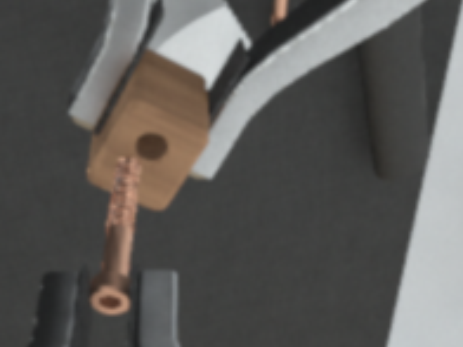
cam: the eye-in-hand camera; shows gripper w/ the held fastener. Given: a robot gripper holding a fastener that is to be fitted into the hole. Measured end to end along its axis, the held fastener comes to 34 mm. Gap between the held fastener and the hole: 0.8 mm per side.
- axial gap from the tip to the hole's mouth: 0.6 mm
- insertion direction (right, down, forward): [-0.02, -0.62, 0.78]
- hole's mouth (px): [151, 148]
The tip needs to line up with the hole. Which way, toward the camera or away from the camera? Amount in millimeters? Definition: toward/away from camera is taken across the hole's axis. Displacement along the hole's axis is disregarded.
toward, 3.9 mm
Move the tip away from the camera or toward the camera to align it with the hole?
toward
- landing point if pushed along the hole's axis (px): [128, 163]
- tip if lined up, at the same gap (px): [150, 150]
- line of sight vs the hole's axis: 32.6 deg
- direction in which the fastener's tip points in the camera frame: [0.04, -0.76, 0.65]
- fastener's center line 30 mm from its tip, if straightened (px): [120, 260]
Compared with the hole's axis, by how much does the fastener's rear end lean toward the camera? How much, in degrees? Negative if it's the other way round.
-10.9
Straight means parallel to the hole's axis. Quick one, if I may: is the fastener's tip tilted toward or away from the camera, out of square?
Toward
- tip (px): [128, 165]
